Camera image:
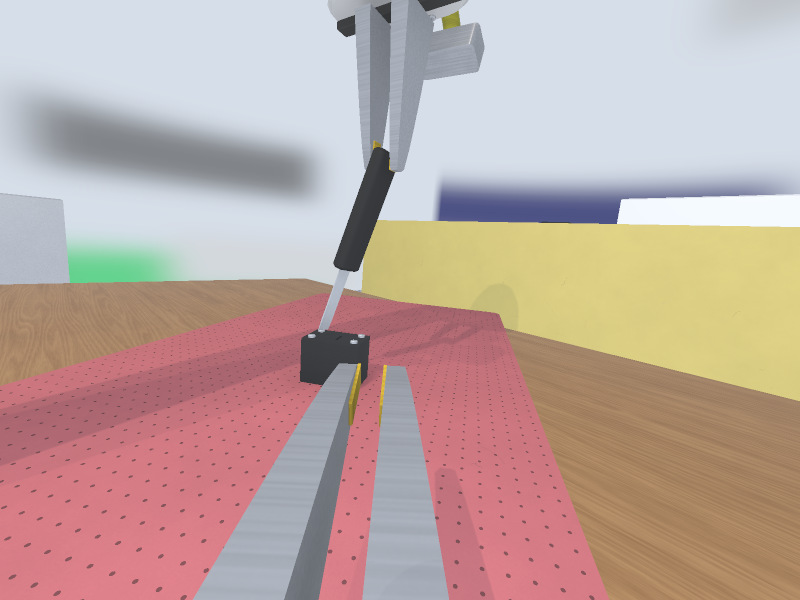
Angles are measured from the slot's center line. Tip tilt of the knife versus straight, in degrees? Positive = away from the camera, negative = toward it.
+6°

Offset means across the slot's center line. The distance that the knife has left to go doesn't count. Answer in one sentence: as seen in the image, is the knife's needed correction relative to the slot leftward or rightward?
Its needed correction is rightward.

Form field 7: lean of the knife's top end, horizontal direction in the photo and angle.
Right, 16°
